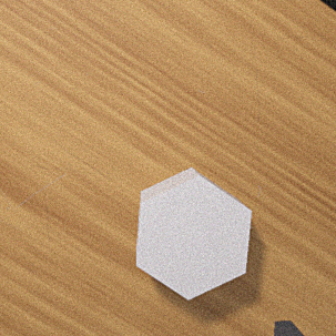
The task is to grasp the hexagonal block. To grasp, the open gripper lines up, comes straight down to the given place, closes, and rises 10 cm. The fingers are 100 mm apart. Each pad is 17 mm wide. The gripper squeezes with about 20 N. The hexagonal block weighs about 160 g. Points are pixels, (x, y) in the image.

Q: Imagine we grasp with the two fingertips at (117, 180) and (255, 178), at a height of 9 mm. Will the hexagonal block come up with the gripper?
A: No
